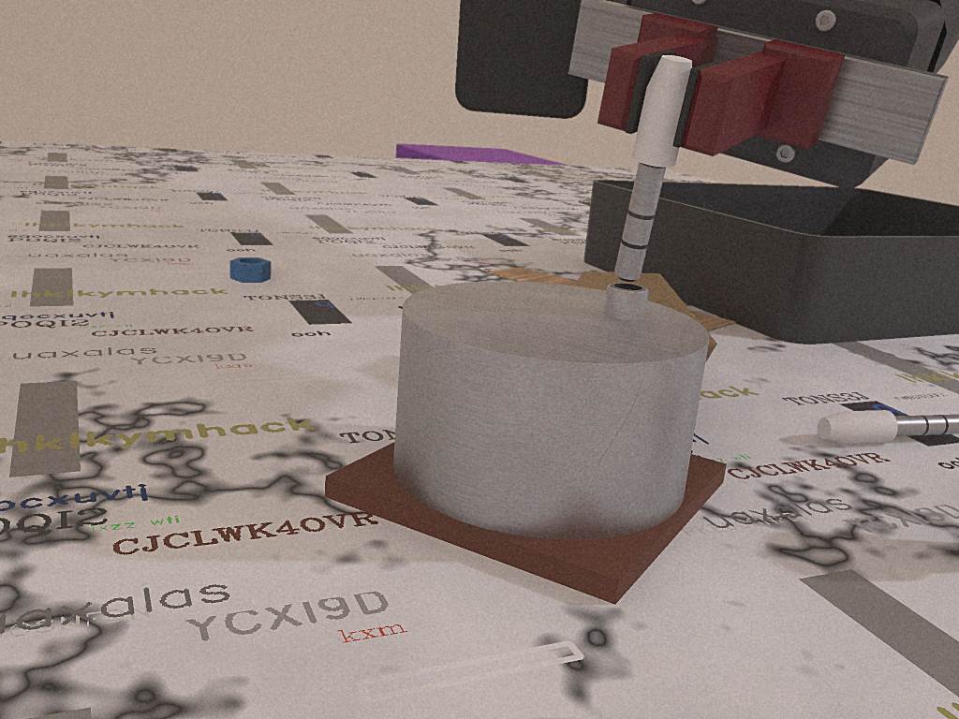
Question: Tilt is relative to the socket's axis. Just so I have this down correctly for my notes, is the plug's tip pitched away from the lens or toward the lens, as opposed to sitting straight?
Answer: Away
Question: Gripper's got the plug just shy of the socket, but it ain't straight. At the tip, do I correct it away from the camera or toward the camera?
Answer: Toward
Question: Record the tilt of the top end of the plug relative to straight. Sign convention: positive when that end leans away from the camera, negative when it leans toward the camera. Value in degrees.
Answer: -11°
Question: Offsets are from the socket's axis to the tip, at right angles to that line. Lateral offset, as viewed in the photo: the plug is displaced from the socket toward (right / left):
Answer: Left
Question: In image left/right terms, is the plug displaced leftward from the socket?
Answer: Yes
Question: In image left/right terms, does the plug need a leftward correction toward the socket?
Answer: No
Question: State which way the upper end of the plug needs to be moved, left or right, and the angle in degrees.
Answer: Left, 5 degrees
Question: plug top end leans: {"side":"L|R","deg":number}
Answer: {"side":"R","deg":5}
